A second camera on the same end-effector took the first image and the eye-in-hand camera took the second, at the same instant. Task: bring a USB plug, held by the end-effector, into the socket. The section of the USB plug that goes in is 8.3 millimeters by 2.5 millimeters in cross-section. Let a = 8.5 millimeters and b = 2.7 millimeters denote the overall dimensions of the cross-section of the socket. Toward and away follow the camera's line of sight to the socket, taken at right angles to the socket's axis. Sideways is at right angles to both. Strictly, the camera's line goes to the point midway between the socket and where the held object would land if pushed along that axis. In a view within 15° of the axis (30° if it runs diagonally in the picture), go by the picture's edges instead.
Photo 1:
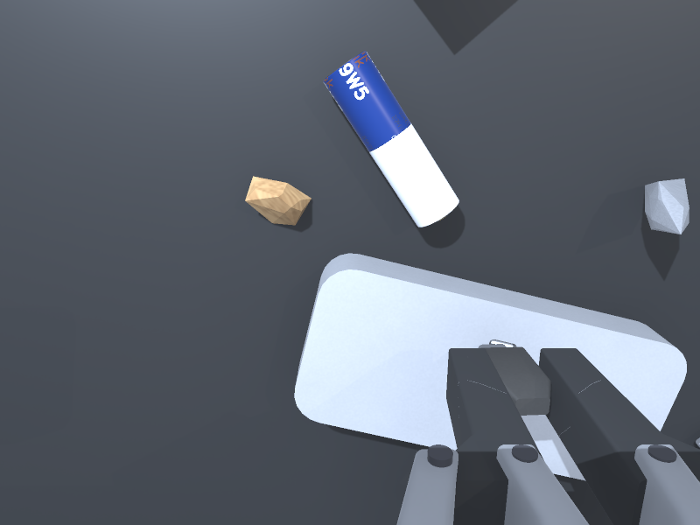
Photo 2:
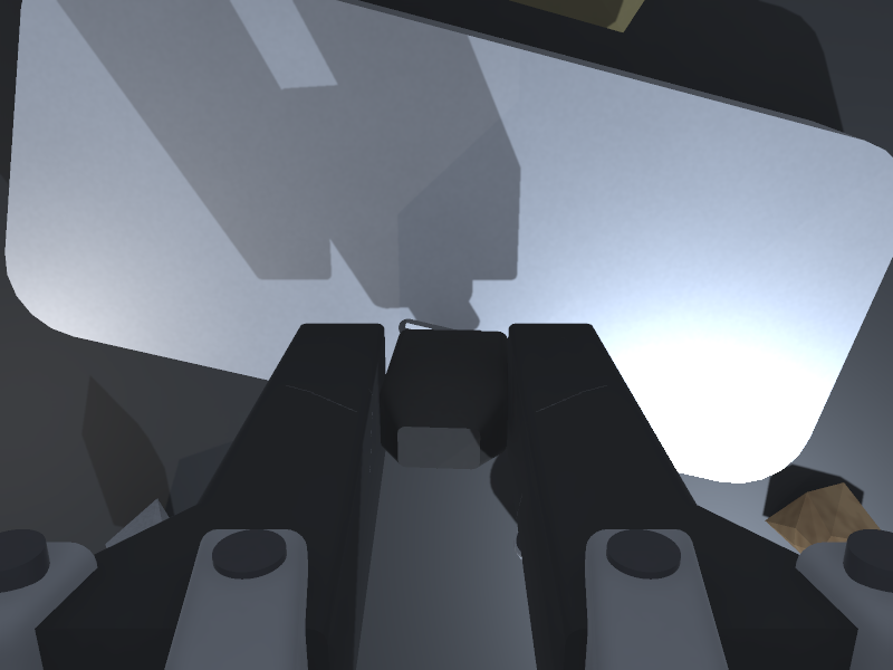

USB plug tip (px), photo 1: (491, 347)
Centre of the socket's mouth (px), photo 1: (502, 345)
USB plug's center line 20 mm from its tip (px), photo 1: (515, 382)
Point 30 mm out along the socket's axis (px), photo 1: (535, 397)
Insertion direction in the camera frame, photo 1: [0.00, -0.28, 0.96]
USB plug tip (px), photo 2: (456, 337)
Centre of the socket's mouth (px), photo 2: (428, 332)
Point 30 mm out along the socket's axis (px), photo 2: (423, 437)
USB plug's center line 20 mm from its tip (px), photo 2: (446, 399)
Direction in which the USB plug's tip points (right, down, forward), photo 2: [0.07, -0.35, 0.93]
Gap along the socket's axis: 1 mm
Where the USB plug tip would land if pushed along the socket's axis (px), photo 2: (456, 333)
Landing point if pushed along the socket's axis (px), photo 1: (490, 345)

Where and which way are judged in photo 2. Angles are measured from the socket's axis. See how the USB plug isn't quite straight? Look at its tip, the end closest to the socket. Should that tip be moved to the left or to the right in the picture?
Left

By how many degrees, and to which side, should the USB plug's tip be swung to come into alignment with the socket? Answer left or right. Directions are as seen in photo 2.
3.7 degrees, left

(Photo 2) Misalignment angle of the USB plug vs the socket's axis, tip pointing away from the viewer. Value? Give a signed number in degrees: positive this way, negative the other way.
1.0

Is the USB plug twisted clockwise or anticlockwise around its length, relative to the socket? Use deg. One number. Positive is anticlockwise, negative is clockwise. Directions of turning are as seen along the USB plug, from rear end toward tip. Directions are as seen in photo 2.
14.1

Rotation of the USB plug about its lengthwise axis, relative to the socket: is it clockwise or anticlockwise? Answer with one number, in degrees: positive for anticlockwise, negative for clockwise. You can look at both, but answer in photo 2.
14.1

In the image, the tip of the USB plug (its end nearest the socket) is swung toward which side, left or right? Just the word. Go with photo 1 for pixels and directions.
left
